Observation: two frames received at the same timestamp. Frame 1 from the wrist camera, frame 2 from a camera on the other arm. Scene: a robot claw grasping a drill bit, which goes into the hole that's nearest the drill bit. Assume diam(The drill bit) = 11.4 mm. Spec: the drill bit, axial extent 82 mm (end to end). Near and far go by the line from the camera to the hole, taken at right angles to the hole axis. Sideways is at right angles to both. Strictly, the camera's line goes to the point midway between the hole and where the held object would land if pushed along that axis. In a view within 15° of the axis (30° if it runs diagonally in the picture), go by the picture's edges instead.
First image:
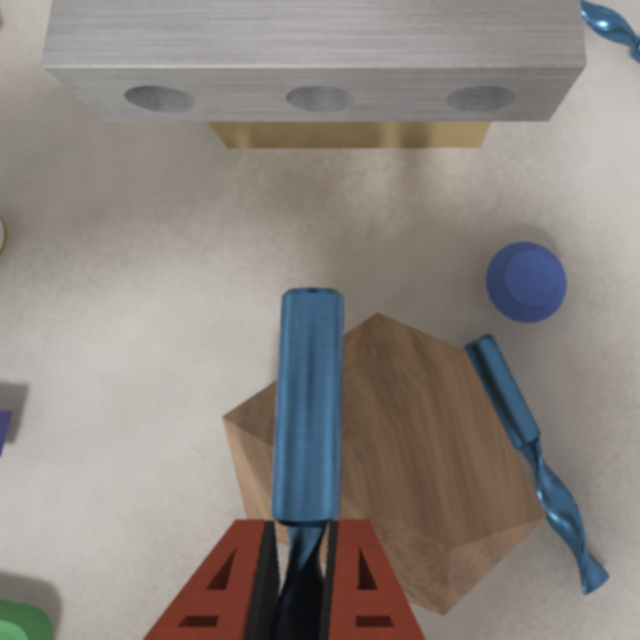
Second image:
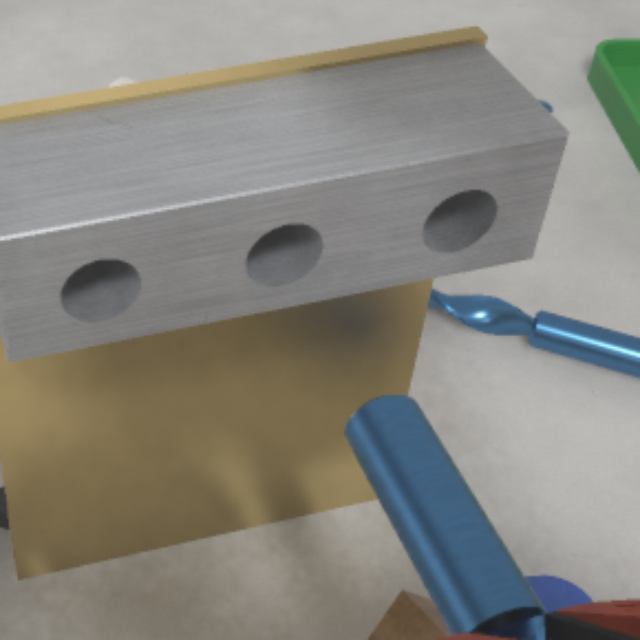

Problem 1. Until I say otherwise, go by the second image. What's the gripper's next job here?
It's lined up and straight, so push it straight in.
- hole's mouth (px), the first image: (320, 99)
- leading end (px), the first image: (313, 290)
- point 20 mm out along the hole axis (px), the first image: (317, 196)
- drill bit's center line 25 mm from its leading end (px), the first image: (308, 440)
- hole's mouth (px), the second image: (284, 255)
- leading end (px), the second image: (378, 416)
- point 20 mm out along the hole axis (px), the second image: (330, 336)
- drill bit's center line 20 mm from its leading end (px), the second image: (443, 528)
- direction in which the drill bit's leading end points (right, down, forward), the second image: [-0.22, -0.64, 0.74]
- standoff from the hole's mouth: 37.7 mm
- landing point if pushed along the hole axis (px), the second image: (284, 252)
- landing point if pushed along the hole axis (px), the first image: (319, 98)
